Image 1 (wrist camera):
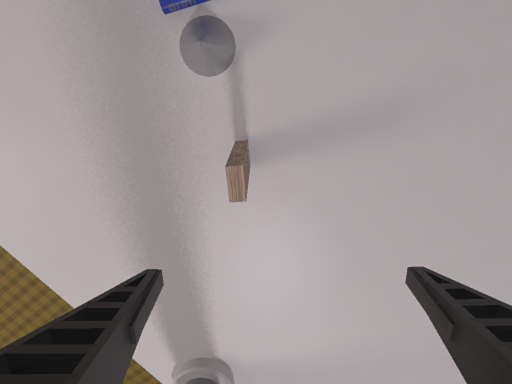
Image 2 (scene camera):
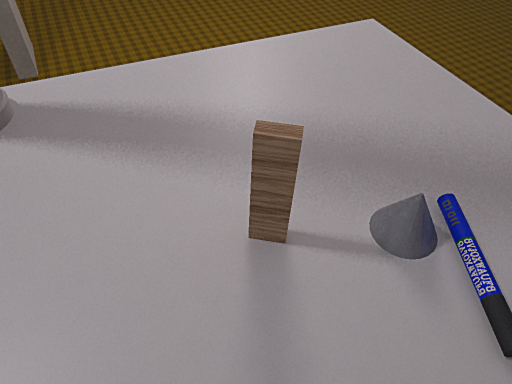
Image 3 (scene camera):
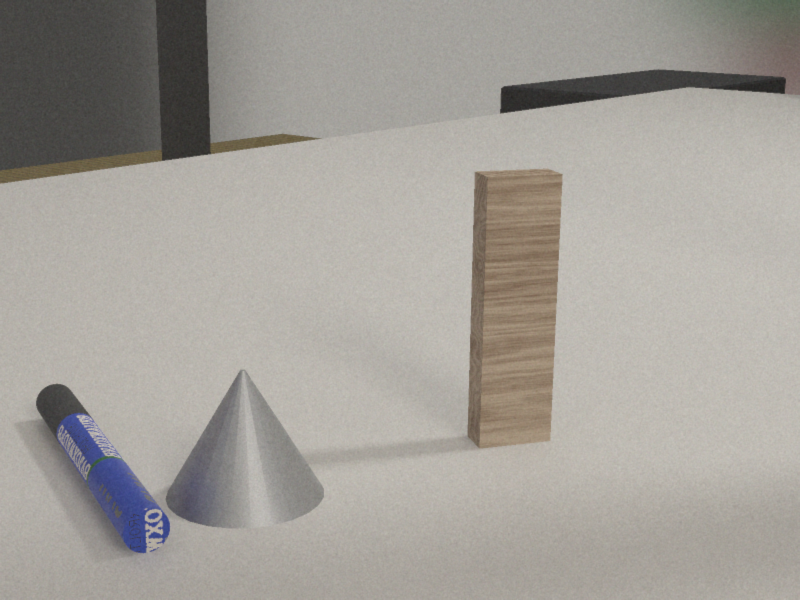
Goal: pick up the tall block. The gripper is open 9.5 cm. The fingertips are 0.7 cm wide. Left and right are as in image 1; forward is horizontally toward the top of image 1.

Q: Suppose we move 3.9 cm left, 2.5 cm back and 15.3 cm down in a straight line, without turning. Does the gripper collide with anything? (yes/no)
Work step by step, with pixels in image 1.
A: Path of the gripper's tip: [283, 275] to [224, 198]
Height above the table: 26.3 cm to 11.1 cm
Nothing is in the way.
Answer: no
